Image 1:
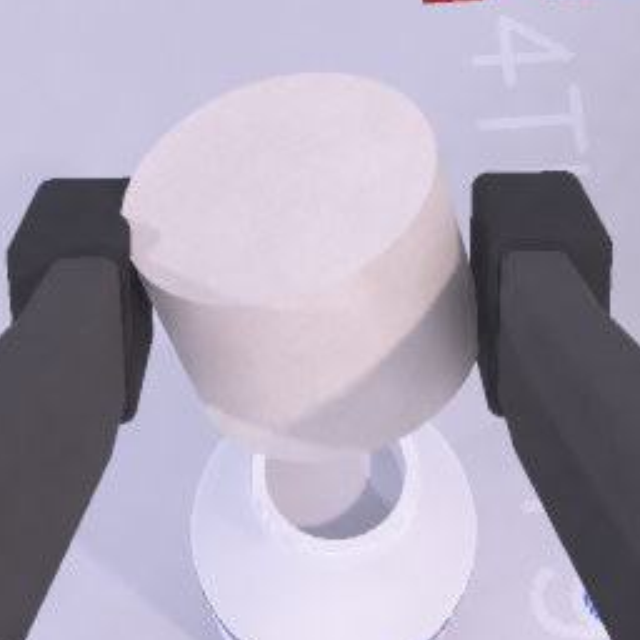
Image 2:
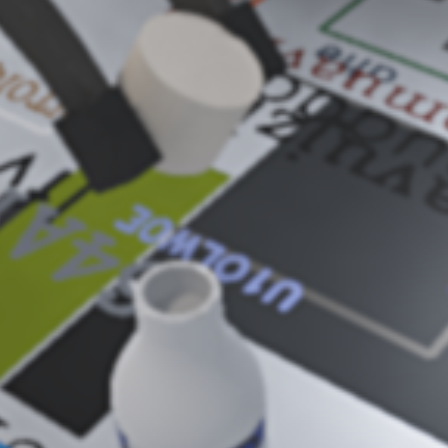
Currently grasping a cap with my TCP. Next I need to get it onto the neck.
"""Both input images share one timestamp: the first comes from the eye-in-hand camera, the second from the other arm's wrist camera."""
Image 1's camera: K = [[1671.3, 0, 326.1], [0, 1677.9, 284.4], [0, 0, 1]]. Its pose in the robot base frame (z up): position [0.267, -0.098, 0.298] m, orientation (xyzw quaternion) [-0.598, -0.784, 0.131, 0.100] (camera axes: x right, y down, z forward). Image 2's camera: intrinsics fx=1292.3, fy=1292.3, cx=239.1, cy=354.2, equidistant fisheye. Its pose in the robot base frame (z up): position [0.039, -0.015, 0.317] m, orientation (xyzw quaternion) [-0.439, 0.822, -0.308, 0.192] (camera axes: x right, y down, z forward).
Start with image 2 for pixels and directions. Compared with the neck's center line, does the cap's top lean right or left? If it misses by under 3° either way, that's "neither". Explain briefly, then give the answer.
Bottom at (161,127)
10 mm back along its center line: (181,93)
If it were straight, that would be at (157,87)
The difference has a component of 23.1 px right
At about 5.08 px/mm, that's 23.1 / 5.08 = 4.5 mm
Its top leans asin(4.5 / 10) = 27° that way, so its bottom points left
Answer: Right

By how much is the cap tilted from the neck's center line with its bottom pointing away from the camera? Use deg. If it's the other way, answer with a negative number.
8

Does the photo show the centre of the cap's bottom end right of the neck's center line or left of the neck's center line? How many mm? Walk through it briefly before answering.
Bottom at (161,127), neck at (177,289)
Gap along the axis ≈ 46.5 mm
Pushed straight on, it lands at (179,290)
Its miss has a component of 2.0 px right
Scale that way ≈ 4.42 px/mm
Offset = 2.0 / 4.42 = 0.5 mm
Answer: Right, 0.5 mm

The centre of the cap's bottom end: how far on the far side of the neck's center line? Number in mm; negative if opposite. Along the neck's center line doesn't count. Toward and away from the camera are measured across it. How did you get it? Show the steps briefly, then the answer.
Image 2: bottom at (161,127), neck at (177,289)
Image 1: bottom at (338,343), neck at (335,469)
Let g be the gap along the axis, d the offset away from image 2's camera, and s the offset to the right in image 2
s ≈ 0.5 mm
In image 2 it looks 33.0 mm out along the axis: 0.72 g + 0.7 d = 33.0
In image 1 it looks 10.9 mm out along the axis: 0.22 g - 0.74 d + 0.63 s = 10.9
Solving: g = 46.3 mm, d = -0.5 mm
Answer: -0.5

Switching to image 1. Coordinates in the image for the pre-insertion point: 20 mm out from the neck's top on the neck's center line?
(336,426)

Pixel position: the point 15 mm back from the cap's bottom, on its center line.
(292,224)

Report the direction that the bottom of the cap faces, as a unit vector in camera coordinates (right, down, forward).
[0.25, 0.66, 0.70]

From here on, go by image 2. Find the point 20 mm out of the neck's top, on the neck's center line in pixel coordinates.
(170,223)

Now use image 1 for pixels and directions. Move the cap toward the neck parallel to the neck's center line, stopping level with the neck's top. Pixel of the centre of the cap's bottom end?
(335,463)

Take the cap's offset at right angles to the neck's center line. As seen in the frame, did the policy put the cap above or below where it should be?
Above

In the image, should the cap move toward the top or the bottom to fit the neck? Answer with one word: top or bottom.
bottom
